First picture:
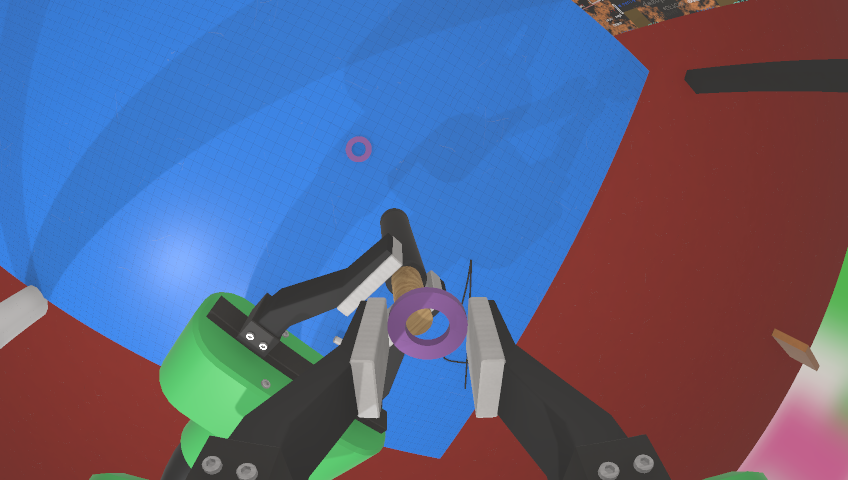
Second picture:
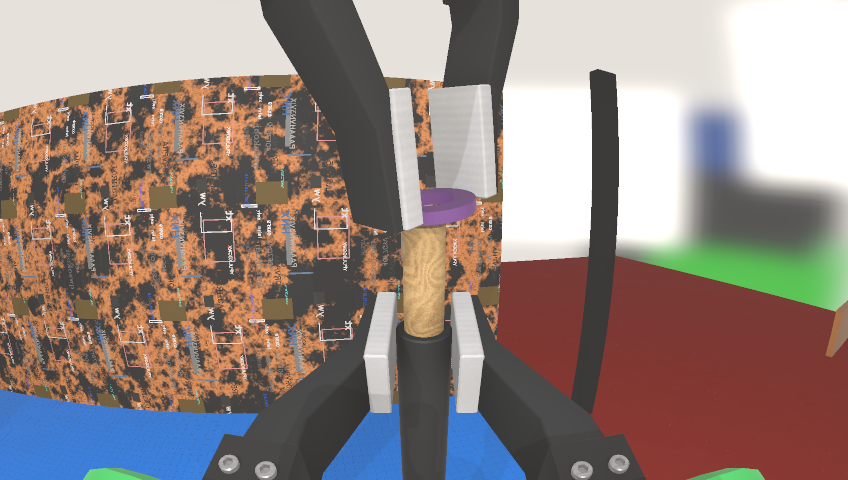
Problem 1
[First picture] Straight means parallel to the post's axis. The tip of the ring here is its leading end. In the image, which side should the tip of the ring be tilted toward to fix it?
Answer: Left
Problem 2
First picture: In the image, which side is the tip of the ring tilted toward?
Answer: Right
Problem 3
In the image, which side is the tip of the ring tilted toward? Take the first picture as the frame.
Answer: Right
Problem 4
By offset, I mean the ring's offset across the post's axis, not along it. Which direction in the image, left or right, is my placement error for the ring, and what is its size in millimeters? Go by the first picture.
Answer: Right, 4.5 mm
